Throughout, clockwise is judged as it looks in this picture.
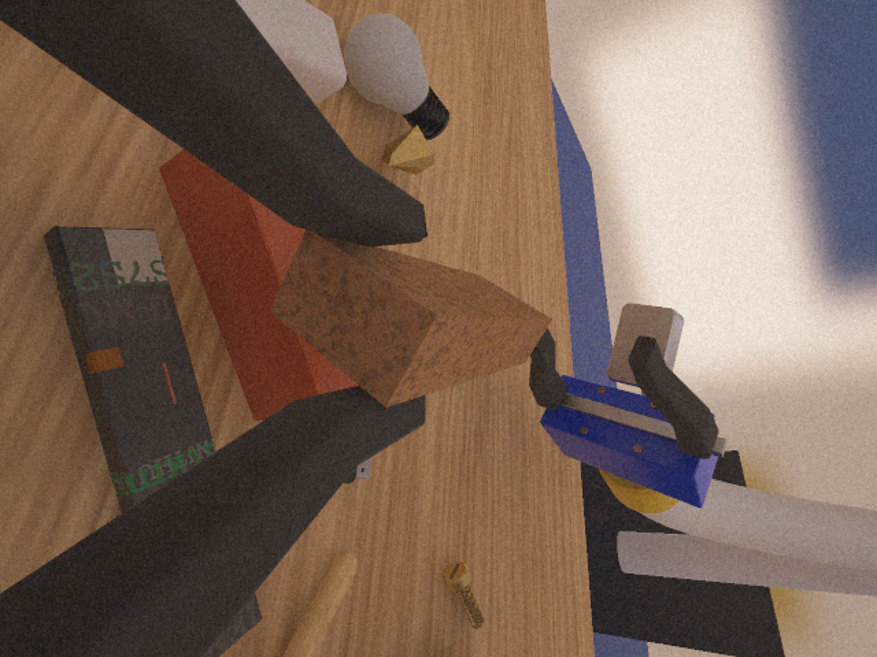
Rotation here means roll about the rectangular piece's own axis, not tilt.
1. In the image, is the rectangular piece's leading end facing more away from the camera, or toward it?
Away

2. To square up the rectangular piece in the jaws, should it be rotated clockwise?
No

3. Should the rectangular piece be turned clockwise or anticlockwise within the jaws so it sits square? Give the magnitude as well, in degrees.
32° anticlockwise
